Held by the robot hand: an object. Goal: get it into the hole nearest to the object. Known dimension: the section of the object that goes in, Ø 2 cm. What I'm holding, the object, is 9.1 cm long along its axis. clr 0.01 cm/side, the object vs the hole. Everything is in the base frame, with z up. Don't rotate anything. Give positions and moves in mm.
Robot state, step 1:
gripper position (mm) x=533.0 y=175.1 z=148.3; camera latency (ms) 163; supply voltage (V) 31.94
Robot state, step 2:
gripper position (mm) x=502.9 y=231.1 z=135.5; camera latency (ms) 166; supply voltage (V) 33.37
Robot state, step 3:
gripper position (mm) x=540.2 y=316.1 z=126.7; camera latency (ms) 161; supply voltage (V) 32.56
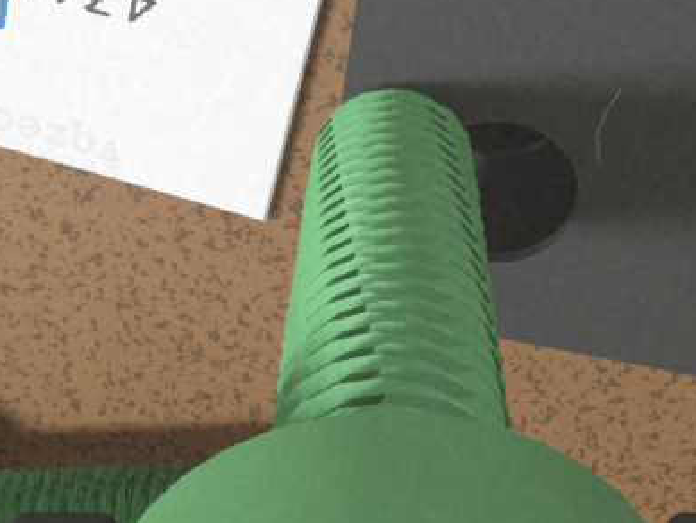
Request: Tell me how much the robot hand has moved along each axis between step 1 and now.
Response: x=7.2 y=141.0 z=-21.6
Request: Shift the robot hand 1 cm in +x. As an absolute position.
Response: x=550.2 y=316.1 z=126.7
